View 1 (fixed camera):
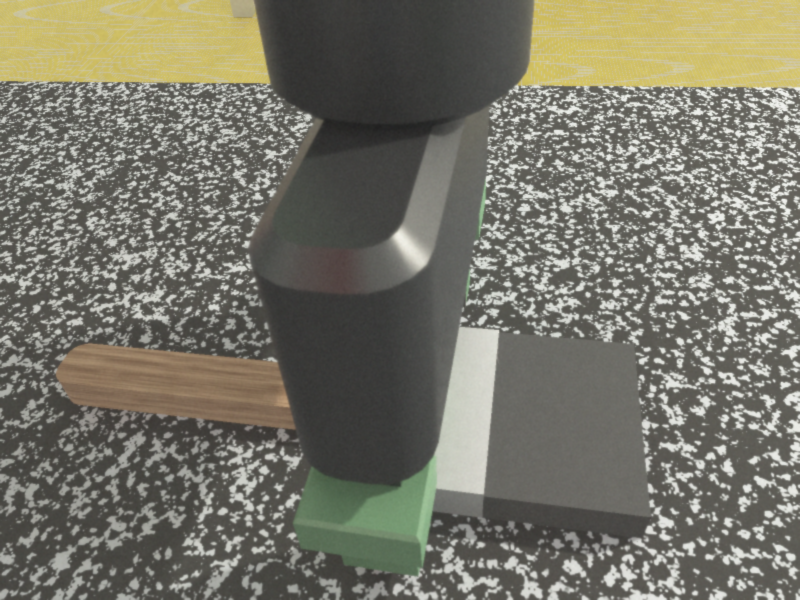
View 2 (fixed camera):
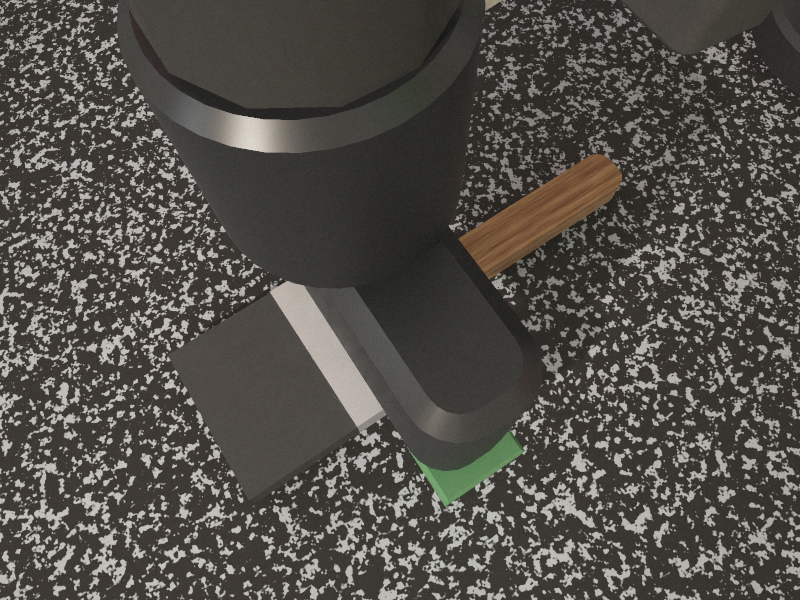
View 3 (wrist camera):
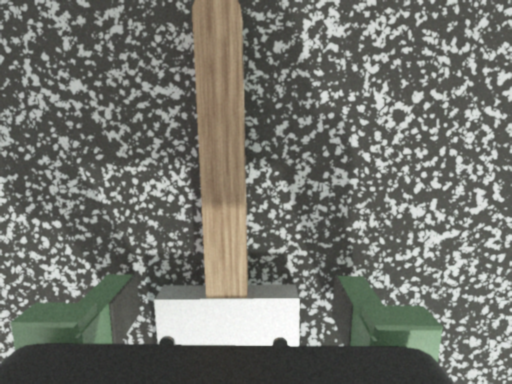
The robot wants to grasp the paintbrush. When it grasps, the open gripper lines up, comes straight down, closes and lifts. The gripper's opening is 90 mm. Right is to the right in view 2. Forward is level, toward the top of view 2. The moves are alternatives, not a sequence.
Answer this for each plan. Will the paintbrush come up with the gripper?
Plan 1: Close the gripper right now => Yes.
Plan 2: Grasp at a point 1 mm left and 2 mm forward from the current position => Yes.
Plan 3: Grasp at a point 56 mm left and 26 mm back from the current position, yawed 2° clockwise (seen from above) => Yes.
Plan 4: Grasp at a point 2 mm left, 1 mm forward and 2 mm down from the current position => Yes.
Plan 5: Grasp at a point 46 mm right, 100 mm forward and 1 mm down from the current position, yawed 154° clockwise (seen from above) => No.
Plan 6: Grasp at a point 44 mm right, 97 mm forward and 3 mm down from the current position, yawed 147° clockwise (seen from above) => No.
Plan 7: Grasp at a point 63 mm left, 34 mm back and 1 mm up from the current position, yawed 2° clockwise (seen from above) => Yes.
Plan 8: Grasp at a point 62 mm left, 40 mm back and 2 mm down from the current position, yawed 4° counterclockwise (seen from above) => Yes.
